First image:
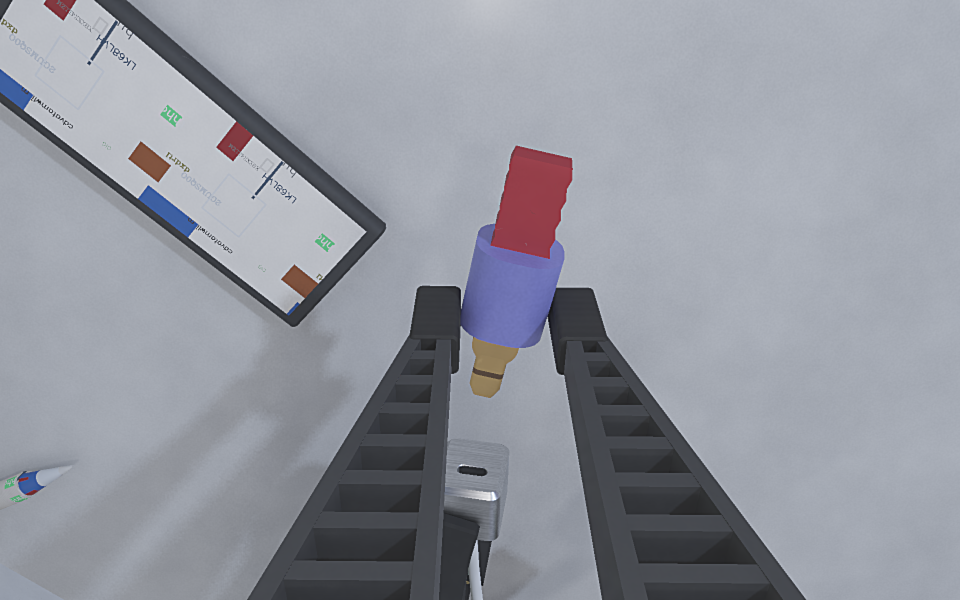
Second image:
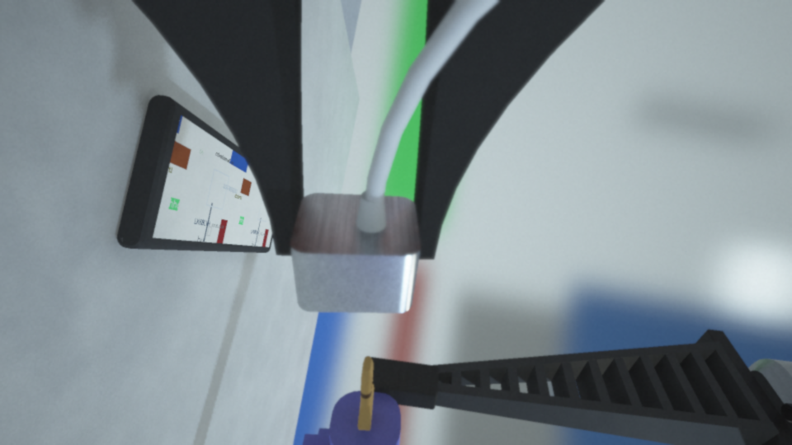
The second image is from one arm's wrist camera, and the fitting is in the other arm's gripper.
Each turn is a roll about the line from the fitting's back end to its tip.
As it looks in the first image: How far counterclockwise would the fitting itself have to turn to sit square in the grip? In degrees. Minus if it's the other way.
6

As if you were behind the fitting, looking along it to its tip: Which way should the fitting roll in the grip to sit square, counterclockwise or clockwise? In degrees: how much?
Counterclockwise, 6°

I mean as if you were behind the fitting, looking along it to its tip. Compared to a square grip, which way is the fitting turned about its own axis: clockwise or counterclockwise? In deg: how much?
Clockwise, 6°

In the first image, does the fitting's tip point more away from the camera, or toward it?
Away

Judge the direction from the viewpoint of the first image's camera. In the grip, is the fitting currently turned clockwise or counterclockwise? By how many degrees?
Clockwise, 6°
